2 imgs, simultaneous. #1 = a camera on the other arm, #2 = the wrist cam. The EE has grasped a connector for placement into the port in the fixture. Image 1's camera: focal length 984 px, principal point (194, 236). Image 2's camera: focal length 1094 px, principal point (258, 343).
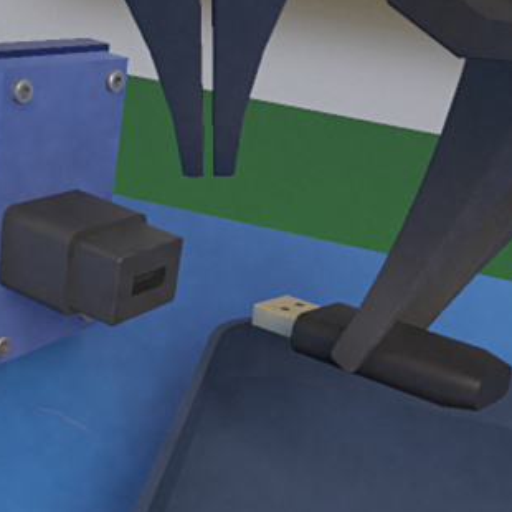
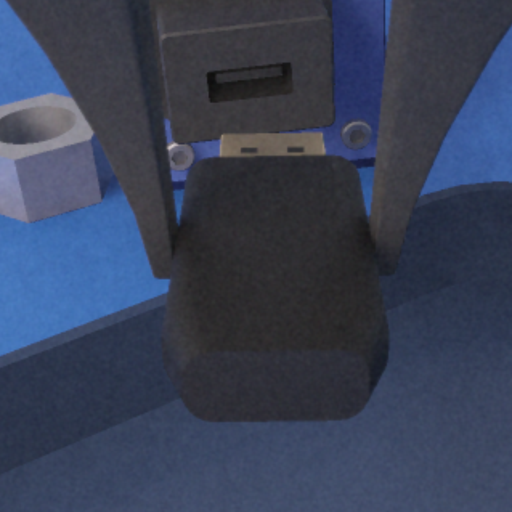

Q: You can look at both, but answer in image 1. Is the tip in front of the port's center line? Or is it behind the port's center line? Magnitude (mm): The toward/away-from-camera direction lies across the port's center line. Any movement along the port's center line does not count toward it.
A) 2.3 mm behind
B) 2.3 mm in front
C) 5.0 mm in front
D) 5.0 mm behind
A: B
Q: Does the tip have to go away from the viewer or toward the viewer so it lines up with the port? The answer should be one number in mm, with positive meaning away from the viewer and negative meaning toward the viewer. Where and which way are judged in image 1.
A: +2.3
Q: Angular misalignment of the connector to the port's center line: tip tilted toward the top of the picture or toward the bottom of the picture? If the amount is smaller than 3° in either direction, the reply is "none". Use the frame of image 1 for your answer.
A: none
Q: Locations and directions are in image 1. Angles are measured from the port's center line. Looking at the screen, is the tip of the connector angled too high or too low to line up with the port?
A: Too low
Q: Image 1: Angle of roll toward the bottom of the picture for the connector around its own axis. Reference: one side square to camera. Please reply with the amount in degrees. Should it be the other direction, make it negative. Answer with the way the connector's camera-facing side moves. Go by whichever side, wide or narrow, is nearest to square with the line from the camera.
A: +20
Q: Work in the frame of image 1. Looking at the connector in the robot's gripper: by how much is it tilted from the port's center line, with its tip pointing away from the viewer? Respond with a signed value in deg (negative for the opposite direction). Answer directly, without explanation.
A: +8
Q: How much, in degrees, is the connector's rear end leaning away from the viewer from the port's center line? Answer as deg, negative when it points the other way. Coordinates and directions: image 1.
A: -8
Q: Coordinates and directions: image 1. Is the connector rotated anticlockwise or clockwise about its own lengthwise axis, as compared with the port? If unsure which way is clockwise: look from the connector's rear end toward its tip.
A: clockwise
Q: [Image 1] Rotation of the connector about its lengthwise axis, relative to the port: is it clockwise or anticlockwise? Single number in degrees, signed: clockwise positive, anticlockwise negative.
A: +4
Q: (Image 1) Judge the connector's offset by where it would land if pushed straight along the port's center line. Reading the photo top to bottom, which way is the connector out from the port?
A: Toward the top
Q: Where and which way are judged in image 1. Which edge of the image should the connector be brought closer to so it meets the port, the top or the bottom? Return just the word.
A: bottom
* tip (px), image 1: (269, 309)
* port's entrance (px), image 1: (148, 281)
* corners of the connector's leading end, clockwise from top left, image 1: (253, 304), (287, 295), (284, 314), (251, 324)
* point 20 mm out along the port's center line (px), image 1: (219, 310)
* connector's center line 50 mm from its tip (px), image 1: (488, 385)
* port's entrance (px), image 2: (250, 82)
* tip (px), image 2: (272, 150)
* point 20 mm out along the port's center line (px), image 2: (265, 143)
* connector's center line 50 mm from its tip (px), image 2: (275, 379)
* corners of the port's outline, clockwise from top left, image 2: (206, 71), (291, 62), (293, 93), (209, 103)
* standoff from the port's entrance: 32.2 mm
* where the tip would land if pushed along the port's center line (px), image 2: (246, 50)
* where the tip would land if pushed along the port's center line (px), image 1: (151, 261)
